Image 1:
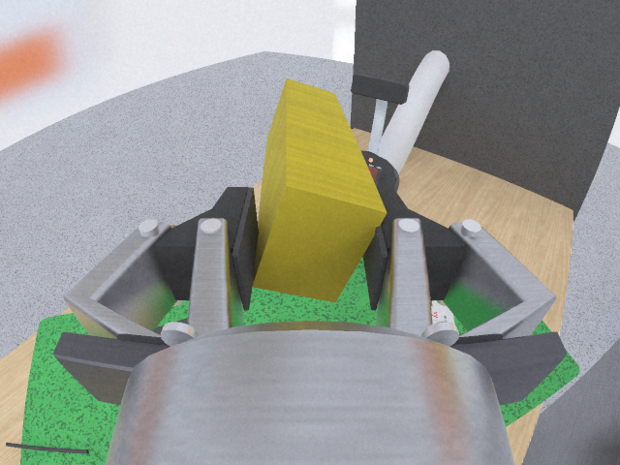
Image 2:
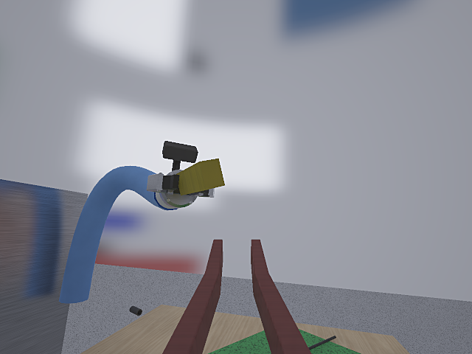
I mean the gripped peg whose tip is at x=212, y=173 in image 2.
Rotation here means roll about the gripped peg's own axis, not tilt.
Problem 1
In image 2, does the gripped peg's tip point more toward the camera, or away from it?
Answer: toward
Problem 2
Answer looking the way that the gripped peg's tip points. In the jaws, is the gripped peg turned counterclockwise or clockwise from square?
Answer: clockwise
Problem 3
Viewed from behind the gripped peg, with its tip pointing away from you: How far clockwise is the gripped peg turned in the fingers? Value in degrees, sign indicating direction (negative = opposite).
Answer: +19.0
